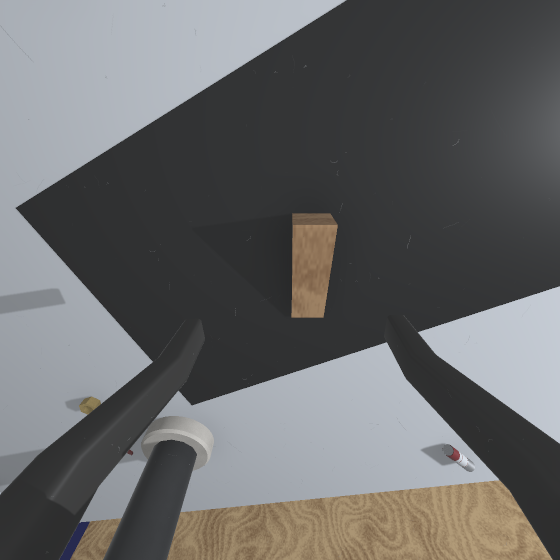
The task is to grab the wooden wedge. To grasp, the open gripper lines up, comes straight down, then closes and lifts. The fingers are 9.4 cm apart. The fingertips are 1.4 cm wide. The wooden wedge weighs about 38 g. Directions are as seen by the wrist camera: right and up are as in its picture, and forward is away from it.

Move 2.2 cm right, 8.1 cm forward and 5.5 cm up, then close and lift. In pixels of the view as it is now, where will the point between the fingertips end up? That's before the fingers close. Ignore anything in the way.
(314, 243)

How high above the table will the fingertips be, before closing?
1.1 cm

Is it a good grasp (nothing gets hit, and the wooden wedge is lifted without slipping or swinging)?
Yes.
